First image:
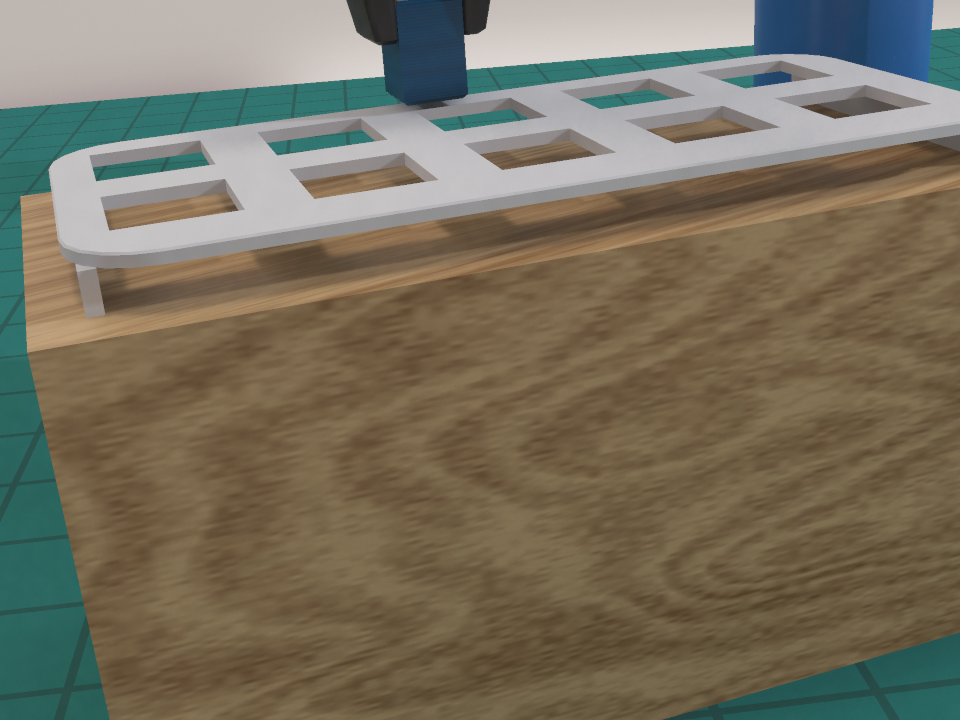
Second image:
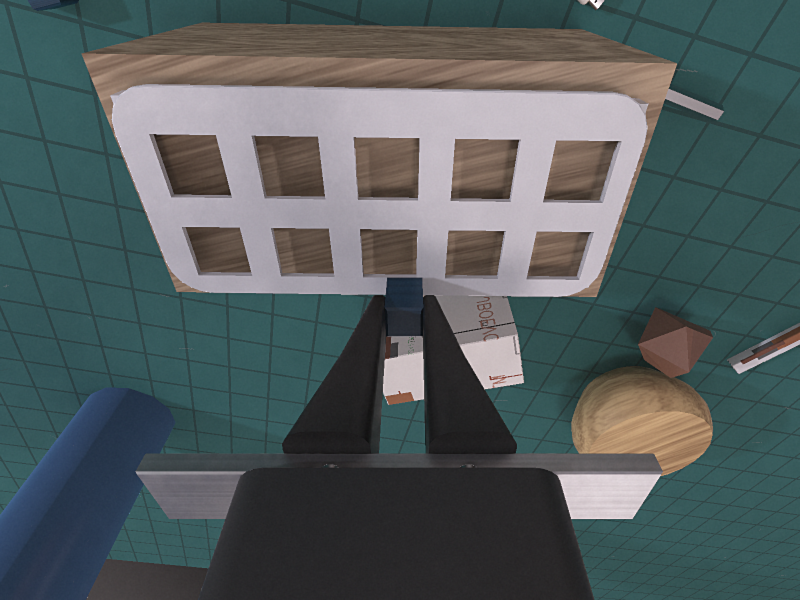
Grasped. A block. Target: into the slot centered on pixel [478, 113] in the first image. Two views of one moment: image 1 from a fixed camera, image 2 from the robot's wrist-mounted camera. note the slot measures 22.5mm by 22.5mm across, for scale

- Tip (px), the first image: (426, 96)
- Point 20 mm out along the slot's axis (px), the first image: (472, 17)
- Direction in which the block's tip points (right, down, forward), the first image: [0.06, 0.91, 0.40]
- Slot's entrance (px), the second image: (389, 254)
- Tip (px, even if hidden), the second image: (404, 290)
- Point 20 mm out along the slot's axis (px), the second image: (386, 282)
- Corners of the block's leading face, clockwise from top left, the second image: (389, 278), (420, 278), (419, 302), (390, 302)
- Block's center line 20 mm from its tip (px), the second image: (404, 320)
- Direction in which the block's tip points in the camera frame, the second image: [0.00, -0.62, 0.78]
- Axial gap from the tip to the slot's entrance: 1.4 mm
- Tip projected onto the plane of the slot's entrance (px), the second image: (405, 288)
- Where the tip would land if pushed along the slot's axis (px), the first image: (427, 103)

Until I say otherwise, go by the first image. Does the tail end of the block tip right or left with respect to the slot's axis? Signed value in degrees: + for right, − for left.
0.0

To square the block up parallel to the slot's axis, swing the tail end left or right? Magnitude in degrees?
0.0°

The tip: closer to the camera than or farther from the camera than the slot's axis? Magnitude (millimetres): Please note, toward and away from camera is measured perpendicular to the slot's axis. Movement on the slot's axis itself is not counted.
Farther, 14.2 mm

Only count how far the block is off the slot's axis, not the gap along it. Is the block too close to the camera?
No.

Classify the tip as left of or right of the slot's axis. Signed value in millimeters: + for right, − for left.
-11.1

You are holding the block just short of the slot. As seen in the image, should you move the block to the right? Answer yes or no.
Yes

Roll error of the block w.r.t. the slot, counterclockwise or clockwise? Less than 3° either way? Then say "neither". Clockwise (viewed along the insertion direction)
neither

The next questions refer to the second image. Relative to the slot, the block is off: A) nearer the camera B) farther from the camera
B

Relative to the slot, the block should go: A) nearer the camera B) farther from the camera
A
